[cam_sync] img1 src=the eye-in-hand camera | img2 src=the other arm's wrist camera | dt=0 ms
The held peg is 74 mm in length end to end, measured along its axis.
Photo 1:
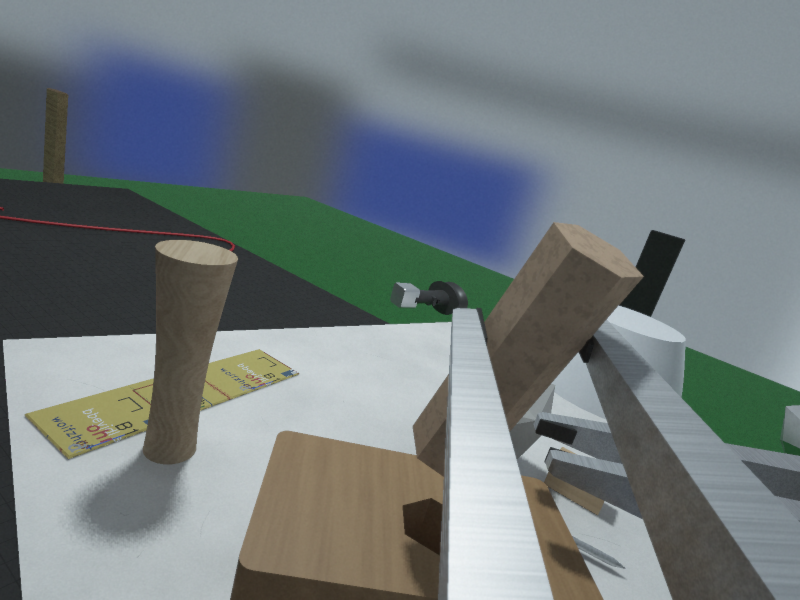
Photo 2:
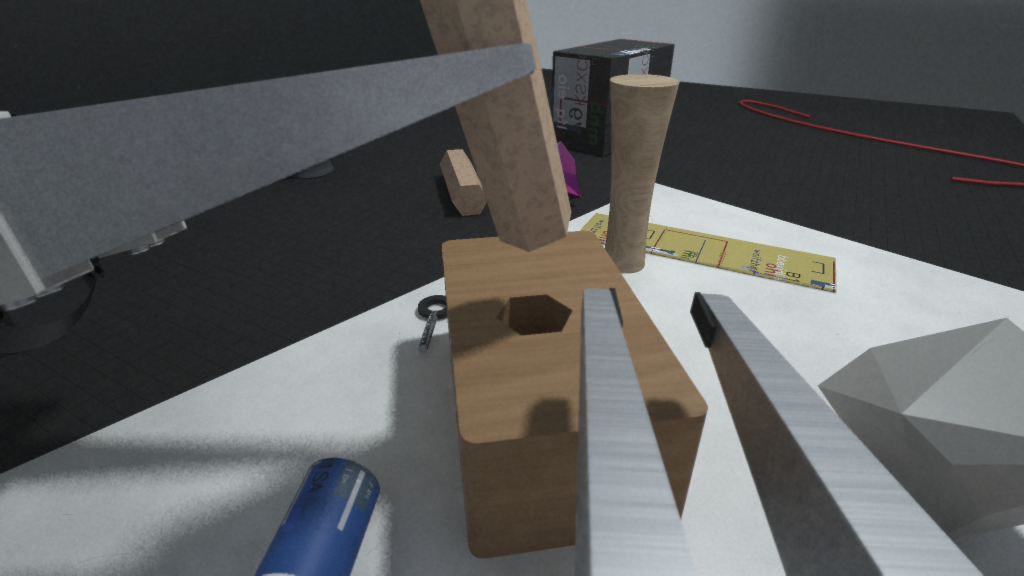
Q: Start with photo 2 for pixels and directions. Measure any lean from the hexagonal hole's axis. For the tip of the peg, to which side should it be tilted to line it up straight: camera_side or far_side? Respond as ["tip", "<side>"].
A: ["tip", "camera_side"]

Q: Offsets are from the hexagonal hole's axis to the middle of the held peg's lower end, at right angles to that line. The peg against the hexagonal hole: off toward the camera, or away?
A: away

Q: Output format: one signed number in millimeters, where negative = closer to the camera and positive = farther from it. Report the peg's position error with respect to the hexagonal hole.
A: 5

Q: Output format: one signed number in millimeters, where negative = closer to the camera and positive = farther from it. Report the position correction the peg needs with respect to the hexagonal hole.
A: -5

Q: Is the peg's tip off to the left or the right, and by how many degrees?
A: The right, 13°

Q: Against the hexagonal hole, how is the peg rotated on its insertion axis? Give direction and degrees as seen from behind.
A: Anticlockwise 8°

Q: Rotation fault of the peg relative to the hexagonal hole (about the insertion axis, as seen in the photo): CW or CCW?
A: CCW

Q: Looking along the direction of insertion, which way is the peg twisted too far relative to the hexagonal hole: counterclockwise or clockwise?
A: counterclockwise
